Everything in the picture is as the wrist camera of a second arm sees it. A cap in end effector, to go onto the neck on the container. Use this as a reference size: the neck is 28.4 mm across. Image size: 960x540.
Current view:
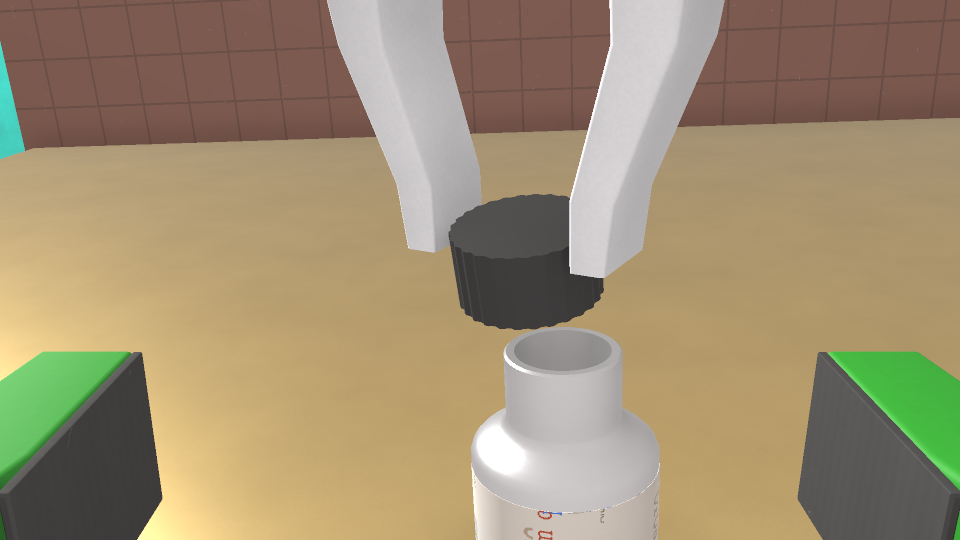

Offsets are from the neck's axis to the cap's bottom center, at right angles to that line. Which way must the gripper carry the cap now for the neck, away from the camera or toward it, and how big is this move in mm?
Toward the camera, 1 mm.
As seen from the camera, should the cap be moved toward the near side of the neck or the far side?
near
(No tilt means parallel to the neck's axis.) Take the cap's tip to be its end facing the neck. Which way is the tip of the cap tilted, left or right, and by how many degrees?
Right, 4.2 degrees
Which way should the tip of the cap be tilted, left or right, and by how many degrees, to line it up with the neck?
Left, 4.2 degrees
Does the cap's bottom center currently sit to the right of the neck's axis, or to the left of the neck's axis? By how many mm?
Left, 7 mm
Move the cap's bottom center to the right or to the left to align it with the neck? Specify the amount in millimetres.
Right, 7 mm
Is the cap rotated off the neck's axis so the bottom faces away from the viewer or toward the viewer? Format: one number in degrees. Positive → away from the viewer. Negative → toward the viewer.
8.7
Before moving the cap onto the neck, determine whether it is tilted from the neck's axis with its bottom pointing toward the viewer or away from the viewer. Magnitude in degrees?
Away, 8.7 degrees
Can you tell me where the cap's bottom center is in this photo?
[530, 291]
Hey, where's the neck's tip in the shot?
[562, 349]
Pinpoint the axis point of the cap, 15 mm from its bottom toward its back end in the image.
[524, 234]
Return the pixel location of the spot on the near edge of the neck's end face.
[564, 374]
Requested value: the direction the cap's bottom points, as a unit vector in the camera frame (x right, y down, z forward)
[0.13, 0.88, 0.46]
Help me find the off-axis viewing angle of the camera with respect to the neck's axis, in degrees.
65.3 degrees
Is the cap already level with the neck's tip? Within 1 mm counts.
No
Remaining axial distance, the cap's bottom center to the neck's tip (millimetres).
15 mm
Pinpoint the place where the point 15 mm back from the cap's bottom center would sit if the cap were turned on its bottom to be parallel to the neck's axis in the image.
[529, 230]
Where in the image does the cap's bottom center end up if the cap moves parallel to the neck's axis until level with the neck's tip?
[532, 347]
